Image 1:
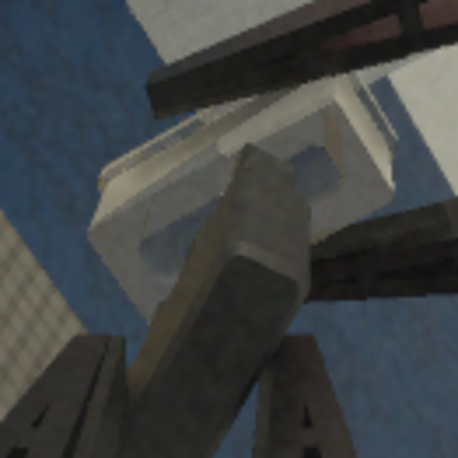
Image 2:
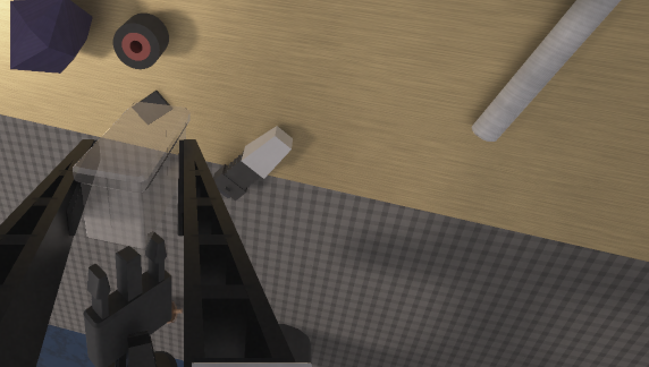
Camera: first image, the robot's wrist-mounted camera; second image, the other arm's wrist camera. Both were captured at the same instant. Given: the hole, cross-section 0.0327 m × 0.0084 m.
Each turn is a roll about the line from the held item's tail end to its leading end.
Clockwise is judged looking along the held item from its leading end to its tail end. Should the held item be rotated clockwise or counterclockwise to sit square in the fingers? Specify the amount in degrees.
Clockwise, 29°
